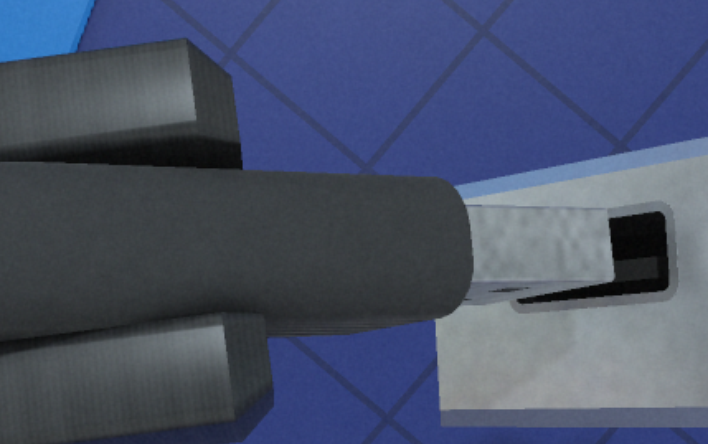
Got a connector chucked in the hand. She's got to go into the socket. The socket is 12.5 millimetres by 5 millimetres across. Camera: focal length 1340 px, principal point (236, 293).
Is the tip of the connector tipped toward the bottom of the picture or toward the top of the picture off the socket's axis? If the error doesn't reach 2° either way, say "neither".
neither
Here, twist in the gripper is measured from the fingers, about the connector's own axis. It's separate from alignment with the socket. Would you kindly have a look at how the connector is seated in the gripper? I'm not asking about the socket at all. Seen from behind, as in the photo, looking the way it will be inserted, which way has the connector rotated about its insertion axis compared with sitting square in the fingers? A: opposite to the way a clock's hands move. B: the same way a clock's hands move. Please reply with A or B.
B
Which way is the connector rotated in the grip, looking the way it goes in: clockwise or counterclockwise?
clockwise
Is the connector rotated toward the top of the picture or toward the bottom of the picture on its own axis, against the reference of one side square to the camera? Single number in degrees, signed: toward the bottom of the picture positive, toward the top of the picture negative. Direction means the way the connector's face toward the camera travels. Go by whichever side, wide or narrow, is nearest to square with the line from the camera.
-8.6
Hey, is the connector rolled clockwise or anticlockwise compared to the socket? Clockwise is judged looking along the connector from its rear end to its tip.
anticlockwise
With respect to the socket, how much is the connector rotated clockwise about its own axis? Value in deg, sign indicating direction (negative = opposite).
-3.1
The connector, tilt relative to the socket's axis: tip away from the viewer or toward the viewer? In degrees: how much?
5.5° toward
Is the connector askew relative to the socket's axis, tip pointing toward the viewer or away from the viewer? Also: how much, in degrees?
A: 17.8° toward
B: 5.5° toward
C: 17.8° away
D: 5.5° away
B
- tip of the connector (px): (543, 259)
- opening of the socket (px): (586, 260)
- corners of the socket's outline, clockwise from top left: (512, 232), (665, 210), (670, 290), (516, 304)
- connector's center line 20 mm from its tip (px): (281, 260)
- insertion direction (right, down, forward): [0.80, 0.00, 0.60]
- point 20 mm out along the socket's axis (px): (360, 254)
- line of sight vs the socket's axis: 38.7°
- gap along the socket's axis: 4.3 mm
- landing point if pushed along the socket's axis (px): (586, 260)
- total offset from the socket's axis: 0.0 mm
